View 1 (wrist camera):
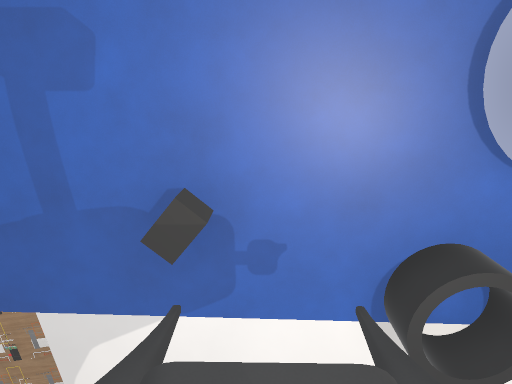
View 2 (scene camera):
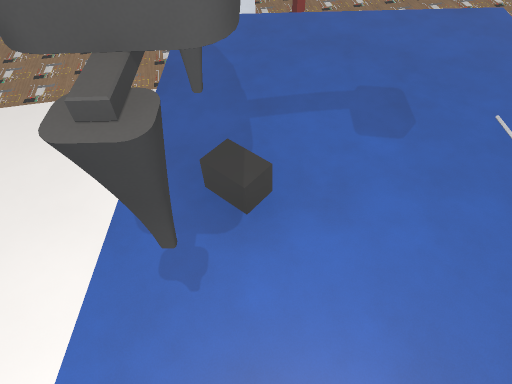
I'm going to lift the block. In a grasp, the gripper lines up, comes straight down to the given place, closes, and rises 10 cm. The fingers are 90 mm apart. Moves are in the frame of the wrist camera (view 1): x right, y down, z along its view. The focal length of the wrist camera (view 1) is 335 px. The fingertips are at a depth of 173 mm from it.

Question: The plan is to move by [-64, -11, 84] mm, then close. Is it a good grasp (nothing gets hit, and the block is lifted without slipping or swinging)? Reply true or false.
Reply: false

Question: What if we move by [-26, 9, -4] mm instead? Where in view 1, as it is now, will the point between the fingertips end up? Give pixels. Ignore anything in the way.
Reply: [217, 330]

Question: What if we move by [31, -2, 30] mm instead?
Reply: [317, 288]

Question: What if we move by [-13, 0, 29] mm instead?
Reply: [243, 292]

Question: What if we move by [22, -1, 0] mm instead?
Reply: [310, 306]
